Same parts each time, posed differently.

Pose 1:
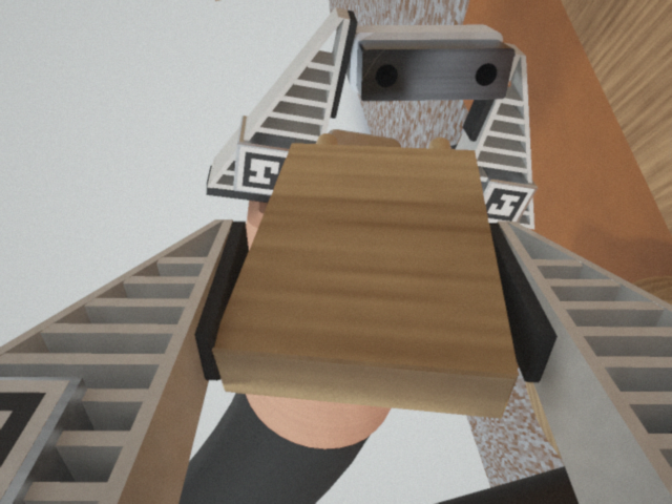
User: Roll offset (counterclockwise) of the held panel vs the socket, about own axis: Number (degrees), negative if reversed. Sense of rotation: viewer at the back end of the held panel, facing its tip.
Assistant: 2

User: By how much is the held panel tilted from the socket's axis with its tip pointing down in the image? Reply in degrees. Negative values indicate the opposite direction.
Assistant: -6

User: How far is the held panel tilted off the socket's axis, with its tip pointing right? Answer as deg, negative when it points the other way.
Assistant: 11

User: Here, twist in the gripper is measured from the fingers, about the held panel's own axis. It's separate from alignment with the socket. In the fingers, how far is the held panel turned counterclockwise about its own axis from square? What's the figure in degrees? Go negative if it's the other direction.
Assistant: 2

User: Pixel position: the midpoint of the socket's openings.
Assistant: (436,75)

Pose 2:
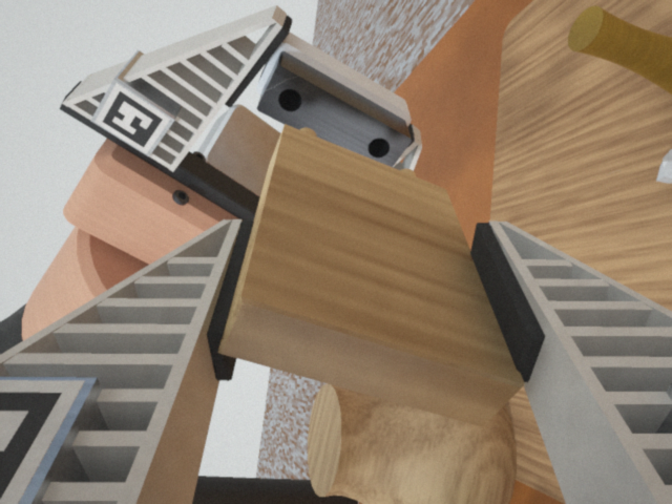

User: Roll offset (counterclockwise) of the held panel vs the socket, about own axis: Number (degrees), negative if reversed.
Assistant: 7

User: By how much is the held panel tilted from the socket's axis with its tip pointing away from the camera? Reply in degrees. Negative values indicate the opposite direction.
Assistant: 4

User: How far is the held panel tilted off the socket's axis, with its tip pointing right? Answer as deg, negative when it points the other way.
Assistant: 0

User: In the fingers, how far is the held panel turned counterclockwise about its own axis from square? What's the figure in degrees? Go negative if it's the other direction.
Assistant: -23

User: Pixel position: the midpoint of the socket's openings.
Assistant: (336,125)

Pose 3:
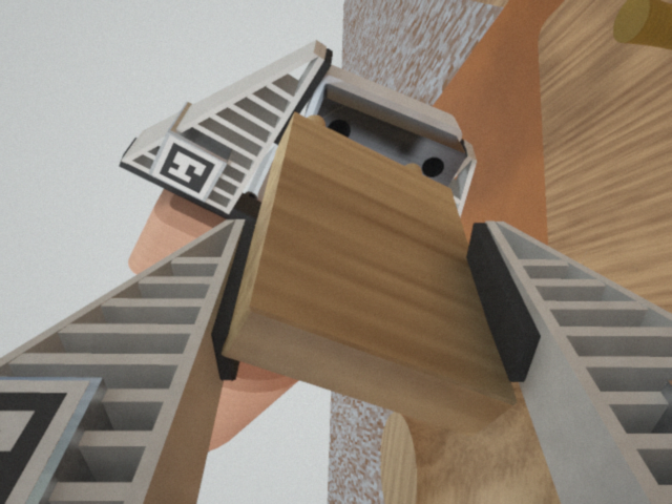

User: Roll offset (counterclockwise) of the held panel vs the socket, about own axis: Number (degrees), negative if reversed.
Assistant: -5

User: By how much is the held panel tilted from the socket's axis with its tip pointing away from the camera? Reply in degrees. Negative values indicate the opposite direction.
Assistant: -2

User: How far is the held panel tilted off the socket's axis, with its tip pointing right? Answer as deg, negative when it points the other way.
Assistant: 1

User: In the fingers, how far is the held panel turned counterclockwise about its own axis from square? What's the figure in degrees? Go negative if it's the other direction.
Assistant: -27

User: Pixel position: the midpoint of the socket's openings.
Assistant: (387,149)

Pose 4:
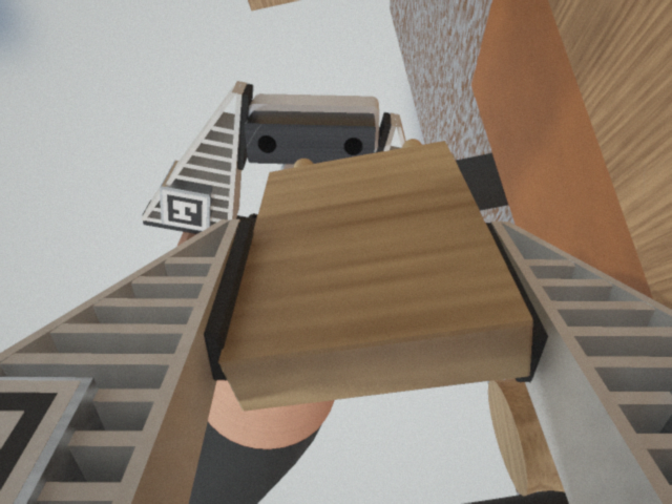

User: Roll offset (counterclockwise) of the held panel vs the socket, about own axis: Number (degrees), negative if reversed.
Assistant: 11

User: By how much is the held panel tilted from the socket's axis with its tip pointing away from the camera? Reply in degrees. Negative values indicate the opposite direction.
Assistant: 1

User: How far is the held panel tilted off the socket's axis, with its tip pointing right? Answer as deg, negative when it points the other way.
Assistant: -2

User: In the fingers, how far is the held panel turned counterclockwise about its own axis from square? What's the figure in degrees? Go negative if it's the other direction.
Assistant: 11

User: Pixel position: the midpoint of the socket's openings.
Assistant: (310,145)

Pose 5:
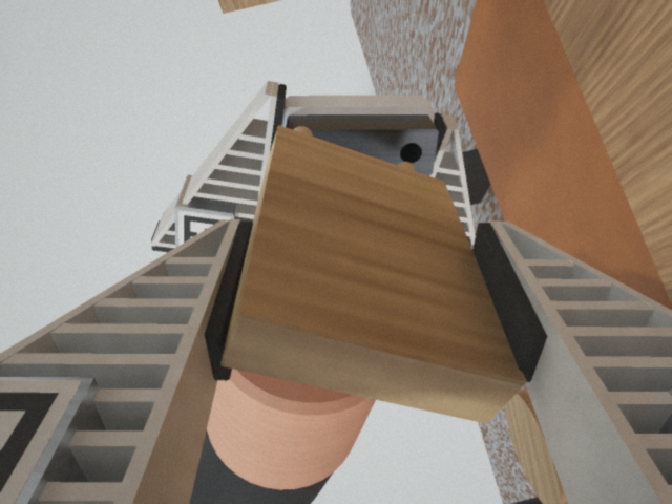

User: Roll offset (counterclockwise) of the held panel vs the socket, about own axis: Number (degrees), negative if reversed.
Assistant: -20

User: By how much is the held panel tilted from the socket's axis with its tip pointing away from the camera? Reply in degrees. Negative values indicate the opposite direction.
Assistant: -2

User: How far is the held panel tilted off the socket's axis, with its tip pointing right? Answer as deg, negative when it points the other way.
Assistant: 1

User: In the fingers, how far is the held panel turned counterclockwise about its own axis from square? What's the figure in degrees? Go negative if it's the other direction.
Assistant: -20

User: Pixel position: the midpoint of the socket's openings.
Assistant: (361,153)

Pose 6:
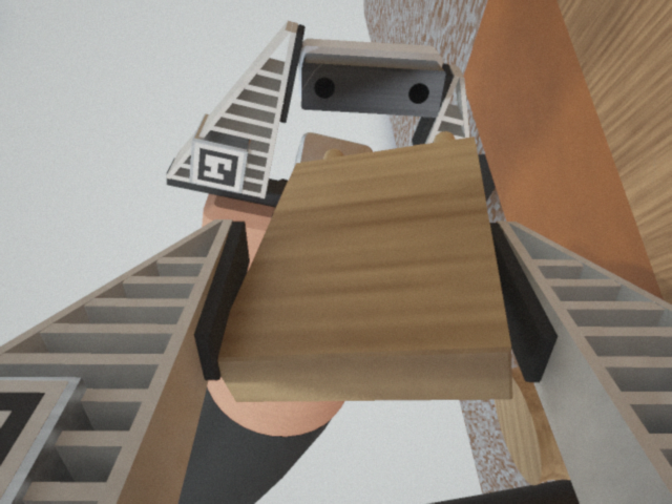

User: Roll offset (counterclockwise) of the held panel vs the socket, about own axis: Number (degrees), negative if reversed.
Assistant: 17

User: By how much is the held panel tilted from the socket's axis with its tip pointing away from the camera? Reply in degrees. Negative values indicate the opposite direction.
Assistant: -2

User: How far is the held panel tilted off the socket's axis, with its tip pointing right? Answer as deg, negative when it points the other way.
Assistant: 9

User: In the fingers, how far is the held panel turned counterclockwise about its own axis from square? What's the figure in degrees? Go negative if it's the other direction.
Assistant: 14

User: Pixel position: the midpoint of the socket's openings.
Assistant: (371,90)

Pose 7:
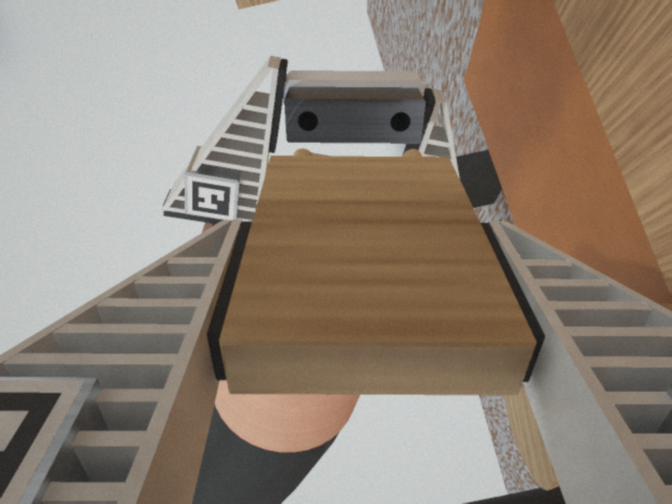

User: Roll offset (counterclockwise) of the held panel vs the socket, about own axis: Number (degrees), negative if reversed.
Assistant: 0

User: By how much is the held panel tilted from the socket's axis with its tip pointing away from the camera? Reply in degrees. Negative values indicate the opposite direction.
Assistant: 0

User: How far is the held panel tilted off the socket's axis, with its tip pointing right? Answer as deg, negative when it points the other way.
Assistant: 0

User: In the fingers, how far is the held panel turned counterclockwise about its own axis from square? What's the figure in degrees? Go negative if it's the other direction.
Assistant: 0

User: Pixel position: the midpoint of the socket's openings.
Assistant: (354,121)

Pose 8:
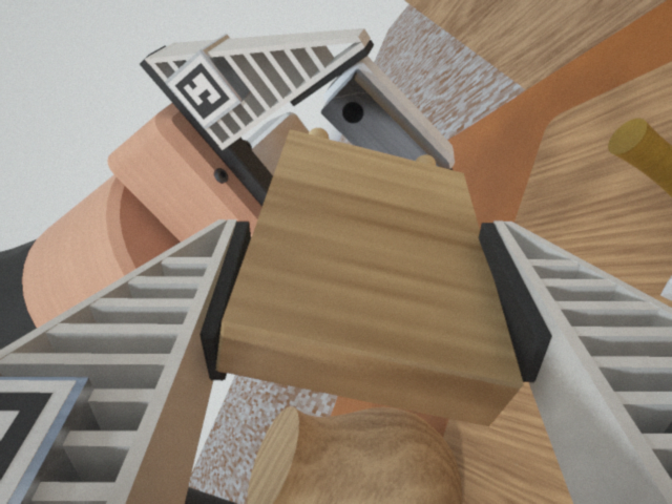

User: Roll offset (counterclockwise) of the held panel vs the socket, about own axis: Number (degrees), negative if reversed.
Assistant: 29

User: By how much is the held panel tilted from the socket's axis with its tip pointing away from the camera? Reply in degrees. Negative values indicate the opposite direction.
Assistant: -4

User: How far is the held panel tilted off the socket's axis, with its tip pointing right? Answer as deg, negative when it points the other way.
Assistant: -5

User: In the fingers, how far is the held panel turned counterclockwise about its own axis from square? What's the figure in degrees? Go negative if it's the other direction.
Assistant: -13

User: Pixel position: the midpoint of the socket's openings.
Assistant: (387,147)
